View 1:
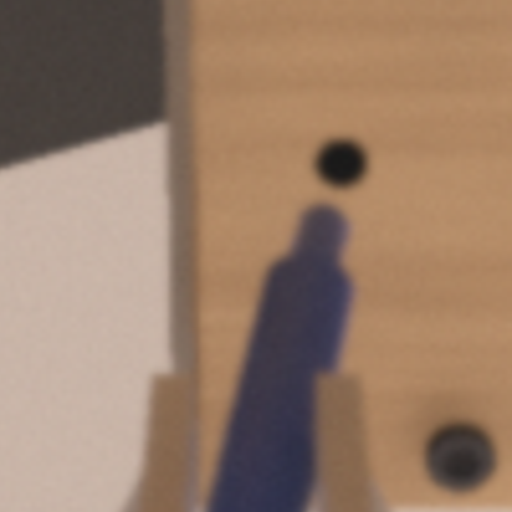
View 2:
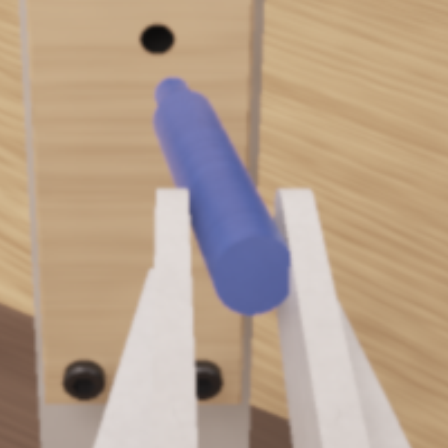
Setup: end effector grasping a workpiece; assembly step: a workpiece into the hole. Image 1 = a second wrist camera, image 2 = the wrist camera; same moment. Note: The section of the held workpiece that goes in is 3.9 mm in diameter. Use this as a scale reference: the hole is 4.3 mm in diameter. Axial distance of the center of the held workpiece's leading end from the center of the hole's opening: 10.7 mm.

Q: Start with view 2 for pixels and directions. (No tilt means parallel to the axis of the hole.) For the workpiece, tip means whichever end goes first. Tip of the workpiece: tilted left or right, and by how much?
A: Left by 9°
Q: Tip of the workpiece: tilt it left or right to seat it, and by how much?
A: Right by 9°
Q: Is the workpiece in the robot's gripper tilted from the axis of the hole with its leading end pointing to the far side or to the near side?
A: far side
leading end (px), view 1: [324, 220]
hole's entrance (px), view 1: [341, 163]
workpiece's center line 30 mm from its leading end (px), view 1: [259, 501]
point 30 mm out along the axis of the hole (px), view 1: [355, 349]
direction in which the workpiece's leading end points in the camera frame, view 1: [0.16, -0.60, 0.79]
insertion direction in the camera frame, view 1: [0.00, -0.43, 0.90]
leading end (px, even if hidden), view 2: [171, 91]
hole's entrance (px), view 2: [157, 39]
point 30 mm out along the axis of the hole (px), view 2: [156, 203]
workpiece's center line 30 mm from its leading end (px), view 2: [231, 223]
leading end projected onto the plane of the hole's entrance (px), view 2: [170, 41]
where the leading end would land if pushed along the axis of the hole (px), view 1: [321, 160]
